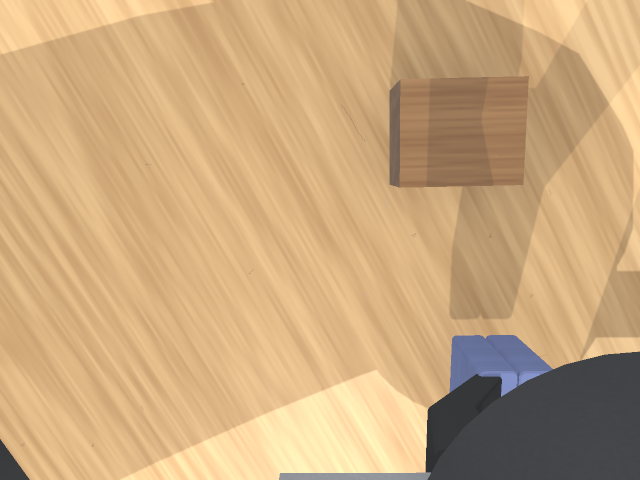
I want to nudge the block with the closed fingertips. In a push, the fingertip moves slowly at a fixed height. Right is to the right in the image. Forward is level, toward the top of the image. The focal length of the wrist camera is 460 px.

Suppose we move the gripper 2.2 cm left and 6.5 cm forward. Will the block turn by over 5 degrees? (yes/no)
yes

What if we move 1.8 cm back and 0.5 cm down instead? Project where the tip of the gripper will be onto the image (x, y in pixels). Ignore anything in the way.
[475, 416]

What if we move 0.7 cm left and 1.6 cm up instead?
[478, 396]

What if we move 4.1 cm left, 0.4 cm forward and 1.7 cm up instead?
[360, 386]
